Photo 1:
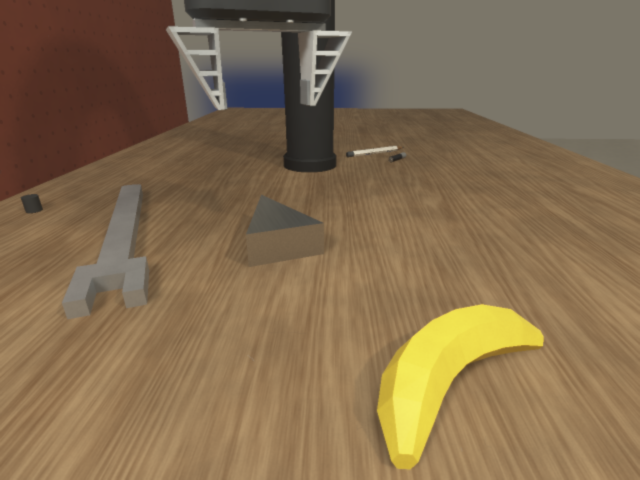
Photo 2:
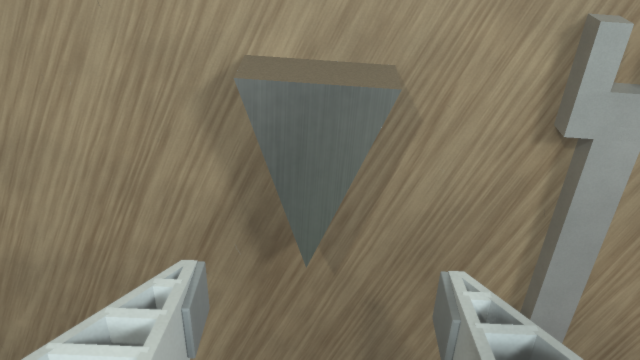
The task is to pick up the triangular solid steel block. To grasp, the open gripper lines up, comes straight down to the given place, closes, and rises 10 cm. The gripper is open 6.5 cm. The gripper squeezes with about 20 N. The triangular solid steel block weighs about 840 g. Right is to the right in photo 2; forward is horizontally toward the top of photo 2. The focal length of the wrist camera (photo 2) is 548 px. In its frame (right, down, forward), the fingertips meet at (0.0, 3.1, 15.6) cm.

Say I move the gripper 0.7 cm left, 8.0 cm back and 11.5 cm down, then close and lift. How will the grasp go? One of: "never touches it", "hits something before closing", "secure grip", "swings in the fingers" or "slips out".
slips out

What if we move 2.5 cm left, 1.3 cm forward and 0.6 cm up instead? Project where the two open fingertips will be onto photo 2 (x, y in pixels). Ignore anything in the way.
(102, 260) and (348, 270)

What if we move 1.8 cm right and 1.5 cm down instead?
(277, 252) and (488, 261)
